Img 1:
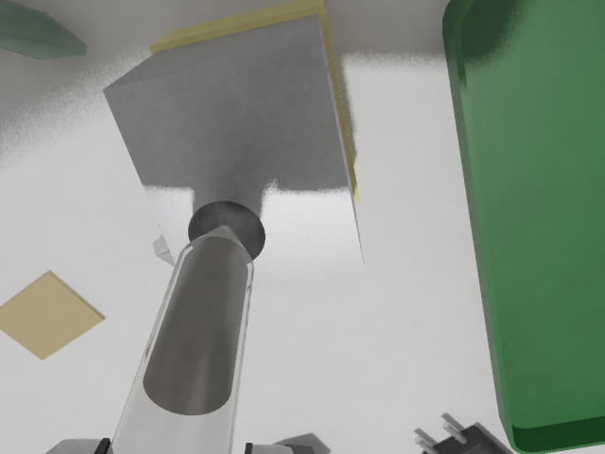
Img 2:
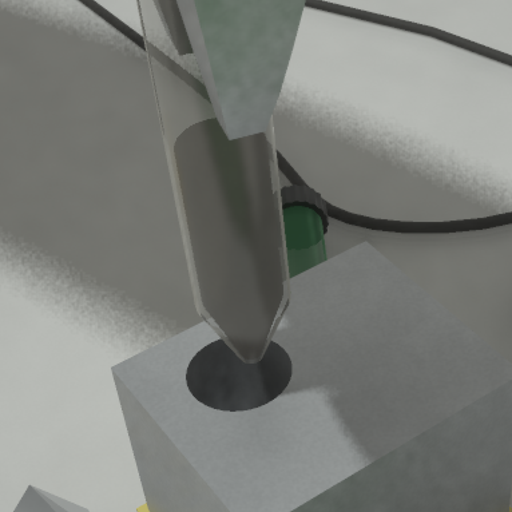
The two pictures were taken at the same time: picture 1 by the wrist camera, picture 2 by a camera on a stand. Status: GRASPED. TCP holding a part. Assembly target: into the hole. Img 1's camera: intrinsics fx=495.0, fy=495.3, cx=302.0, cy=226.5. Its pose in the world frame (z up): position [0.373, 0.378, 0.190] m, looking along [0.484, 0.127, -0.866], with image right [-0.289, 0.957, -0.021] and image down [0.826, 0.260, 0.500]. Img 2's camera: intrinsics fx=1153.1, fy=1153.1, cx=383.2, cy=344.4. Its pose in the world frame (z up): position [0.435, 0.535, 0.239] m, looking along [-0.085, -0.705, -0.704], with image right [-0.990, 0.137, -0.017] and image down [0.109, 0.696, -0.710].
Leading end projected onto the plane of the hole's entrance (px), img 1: [226, 226]
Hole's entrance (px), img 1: [226, 235]
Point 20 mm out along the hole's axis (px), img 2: [227, 295]
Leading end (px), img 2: [251, 355]
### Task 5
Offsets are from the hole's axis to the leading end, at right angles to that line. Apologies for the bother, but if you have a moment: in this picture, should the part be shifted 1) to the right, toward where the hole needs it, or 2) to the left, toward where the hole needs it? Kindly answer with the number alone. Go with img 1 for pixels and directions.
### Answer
1
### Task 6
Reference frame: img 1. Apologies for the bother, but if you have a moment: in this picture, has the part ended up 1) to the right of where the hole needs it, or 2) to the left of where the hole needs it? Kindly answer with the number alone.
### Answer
2
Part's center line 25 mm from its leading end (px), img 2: [237, 259]
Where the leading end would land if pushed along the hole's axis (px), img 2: [253, 367]
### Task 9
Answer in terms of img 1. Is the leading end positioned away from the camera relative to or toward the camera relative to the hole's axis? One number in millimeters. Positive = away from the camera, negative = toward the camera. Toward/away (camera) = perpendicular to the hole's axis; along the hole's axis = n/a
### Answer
-2.8
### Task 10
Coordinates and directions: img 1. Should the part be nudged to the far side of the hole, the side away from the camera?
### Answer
Yes
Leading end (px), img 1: [224, 232]
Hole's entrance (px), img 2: [239, 371]
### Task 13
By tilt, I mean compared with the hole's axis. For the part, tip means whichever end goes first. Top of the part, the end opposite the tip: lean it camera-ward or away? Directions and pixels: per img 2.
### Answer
Away
